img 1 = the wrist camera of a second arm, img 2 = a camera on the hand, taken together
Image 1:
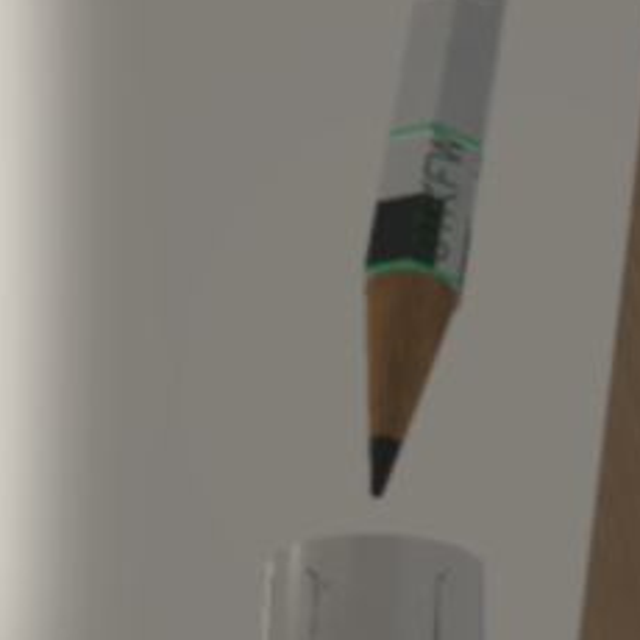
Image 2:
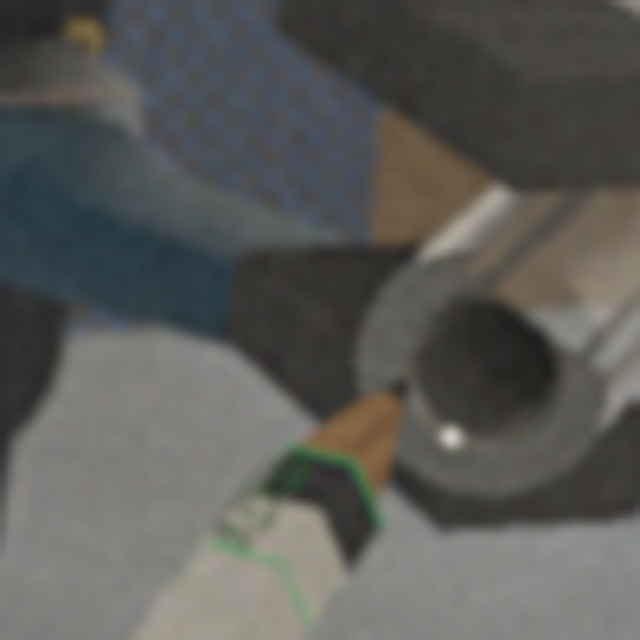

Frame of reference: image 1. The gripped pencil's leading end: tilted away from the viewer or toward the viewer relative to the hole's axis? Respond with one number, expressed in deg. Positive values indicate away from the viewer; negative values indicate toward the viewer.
-1
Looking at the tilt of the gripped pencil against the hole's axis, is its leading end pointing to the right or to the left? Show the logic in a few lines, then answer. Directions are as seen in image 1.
Leading end at [376, 495]
30 mm back along its center line: [435, 151]
If it were straight, that would be at [386, 143]
The difference has a component of 50.0 px to the right
At about 12.52 px/mm, that's 50.0 / 12.52 = 4.0 mm
Its tail end leans asin(4.0 / 30) = 8° that way, so its leading end points to the left
Answer: Left
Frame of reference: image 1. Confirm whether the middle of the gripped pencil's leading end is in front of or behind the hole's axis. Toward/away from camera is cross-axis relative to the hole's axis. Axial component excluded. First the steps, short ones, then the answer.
Image 1: leading end at [376, 495], hole at [377, 570]
Image 2: leading end at [404, 382], hole at [481, 373]
Let g be the gap along the axis, d the offset away from image 1's camera, and s the offset to the right in image 1
s ≈ -0.2 mm
In image 1 it looks 5.4 mm out along the axis: 0.95 g - 0.31 d = 5.4
In image 2 it looks -2.9 mm across the axis (right is positive): 0.82 d + 0.58 s = -2.9
Solving: g = 4.6 mm, d = -3.4 mm
Answer: In front
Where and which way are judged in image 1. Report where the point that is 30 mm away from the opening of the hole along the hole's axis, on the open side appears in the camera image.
[386, 214]
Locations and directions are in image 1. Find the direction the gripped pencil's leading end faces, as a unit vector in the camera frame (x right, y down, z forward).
[-0.13, 0.89, -0.43]
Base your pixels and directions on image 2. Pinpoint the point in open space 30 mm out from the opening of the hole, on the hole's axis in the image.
[321, 534]
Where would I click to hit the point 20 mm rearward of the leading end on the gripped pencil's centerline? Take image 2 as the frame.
[296, 531]
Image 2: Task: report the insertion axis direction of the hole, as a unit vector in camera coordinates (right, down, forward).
[0.48, -0.40, 0.78]
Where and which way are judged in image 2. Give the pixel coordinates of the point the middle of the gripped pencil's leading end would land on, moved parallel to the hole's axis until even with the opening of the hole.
[427, 360]
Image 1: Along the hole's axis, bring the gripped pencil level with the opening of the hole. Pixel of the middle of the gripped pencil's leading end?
[374, 554]
